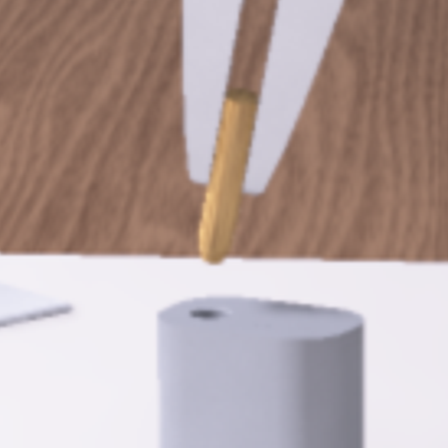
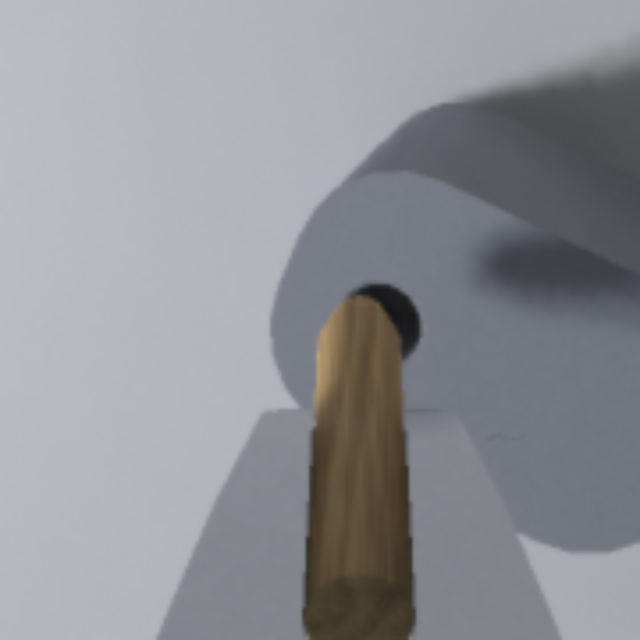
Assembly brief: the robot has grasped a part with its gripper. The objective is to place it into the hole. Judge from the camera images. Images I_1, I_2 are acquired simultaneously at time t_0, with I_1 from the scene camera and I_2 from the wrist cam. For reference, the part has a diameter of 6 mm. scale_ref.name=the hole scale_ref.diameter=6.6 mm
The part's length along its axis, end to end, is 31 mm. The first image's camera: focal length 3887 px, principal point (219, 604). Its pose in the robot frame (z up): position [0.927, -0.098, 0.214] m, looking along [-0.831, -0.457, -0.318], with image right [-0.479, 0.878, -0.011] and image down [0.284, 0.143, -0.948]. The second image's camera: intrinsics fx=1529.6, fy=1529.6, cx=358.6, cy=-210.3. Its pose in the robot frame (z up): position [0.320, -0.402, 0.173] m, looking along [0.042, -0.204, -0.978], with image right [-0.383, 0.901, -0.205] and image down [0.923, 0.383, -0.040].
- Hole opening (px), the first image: (211, 313)
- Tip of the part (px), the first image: (212, 259)
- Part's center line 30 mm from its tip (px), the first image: (241, 102)
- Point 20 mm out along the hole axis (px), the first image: (209, 198)
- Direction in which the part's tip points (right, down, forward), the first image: [-0.16, 0.82, 0.55]
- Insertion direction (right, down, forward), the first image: [0.01, 0.95, 0.32]
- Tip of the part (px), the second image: (359, 319)
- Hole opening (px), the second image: (380, 326)
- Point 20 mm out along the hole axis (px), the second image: (323, 415)
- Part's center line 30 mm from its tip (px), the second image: (359, 608)
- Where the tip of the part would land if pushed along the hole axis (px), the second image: (381, 287)
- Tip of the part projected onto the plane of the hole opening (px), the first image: (213, 308)

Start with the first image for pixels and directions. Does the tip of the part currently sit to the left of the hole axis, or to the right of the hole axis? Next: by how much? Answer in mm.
Right, 0.4 mm

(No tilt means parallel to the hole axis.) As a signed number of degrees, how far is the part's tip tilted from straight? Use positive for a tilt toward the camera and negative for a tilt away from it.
-15°

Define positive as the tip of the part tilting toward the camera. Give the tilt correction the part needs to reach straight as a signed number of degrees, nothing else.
15

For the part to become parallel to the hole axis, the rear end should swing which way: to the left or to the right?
Left

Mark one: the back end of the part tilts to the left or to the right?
right

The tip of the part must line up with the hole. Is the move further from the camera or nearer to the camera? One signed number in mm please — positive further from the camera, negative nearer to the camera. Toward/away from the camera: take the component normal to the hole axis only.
-3.1

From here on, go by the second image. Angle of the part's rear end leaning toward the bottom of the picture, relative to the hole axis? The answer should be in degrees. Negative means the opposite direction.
14
